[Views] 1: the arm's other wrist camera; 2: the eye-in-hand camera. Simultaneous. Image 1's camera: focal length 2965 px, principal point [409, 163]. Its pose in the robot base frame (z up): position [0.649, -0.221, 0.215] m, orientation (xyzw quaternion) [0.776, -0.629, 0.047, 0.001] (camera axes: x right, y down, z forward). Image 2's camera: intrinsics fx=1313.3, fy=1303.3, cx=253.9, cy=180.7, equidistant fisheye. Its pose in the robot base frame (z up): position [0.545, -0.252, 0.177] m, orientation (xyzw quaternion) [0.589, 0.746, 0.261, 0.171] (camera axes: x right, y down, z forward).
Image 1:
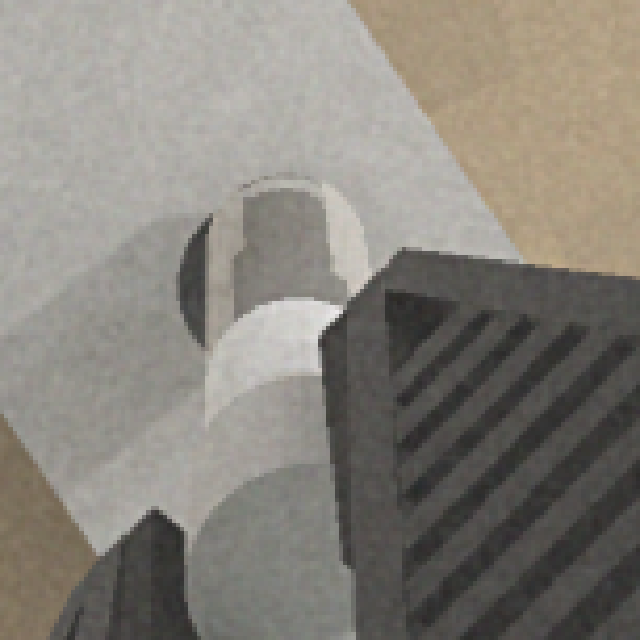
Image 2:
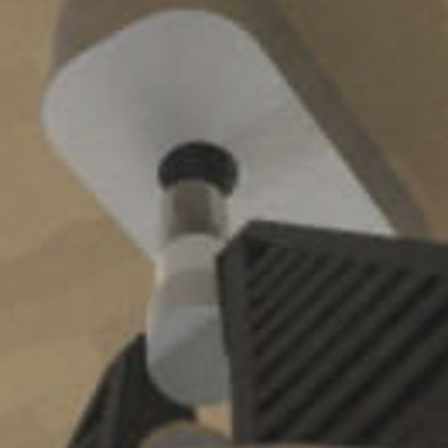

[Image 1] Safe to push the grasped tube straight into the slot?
Not yet. Swing the grasped tube's rear end 20° toward the top of the picture, pivoting on its tip. Move the grasped tube 0.9 mm left and 2.5 mm toward the bottom of the picture. Then slide it straight in.
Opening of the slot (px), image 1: [268, 285]
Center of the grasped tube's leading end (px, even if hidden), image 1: [285, 245]
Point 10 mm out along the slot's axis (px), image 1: [273, 282]
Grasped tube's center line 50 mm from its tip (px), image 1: [313, 577]
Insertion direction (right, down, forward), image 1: [-0.07, 0.06, 1.00]
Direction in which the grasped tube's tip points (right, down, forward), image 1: [-0.07, -0.28, 0.96]
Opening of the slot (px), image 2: [198, 174]
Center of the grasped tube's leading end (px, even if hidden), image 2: [192, 211]
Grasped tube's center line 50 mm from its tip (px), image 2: [202, 354]
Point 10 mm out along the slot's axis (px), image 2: [199, 217]
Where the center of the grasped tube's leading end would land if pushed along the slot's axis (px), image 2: [191, 188]
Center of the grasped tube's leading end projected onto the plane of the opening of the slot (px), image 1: [282, 247]

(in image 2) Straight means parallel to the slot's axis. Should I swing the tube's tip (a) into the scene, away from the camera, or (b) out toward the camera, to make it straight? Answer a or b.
b

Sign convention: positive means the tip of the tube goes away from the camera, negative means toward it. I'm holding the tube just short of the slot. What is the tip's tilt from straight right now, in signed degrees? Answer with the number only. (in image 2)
20
